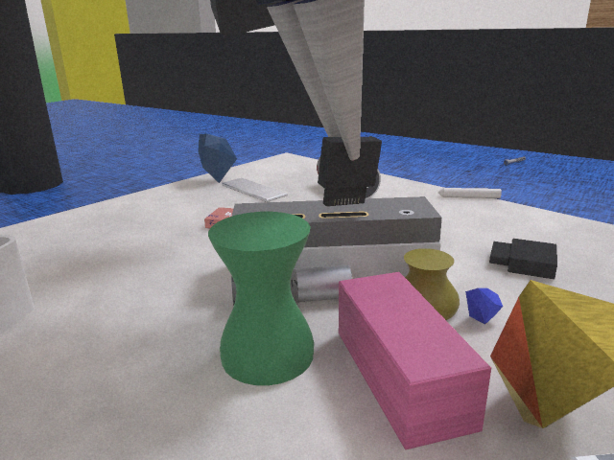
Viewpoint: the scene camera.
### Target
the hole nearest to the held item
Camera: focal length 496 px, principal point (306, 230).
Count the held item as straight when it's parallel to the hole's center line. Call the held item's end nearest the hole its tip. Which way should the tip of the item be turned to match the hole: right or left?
Right

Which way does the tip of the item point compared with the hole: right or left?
Left

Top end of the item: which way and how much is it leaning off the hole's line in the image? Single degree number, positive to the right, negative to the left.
7°

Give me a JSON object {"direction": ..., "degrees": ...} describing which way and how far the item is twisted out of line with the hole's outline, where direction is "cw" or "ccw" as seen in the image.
{"direction": "ccw", "degrees": 22}

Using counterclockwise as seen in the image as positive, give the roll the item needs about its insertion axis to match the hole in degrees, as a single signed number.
-22
